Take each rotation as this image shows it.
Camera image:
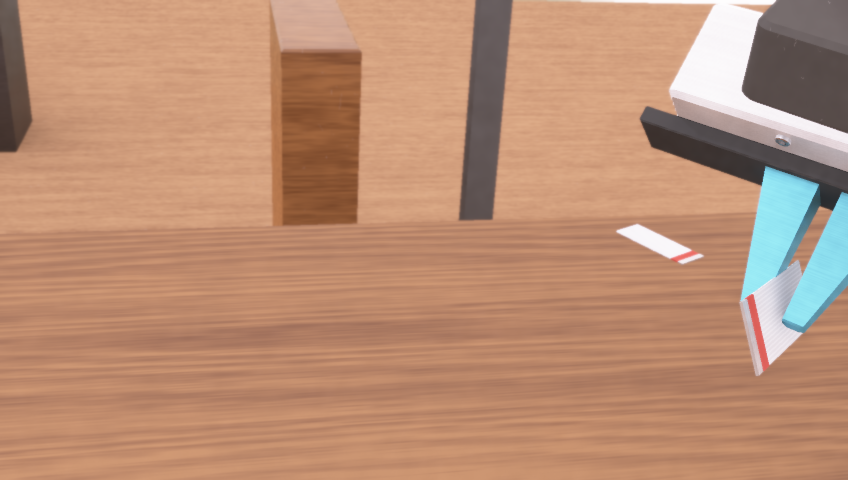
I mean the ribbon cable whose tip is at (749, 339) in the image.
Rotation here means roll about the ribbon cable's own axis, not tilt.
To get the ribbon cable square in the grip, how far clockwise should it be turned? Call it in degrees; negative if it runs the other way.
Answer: 31
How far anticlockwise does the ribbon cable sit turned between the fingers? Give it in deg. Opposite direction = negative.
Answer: 31
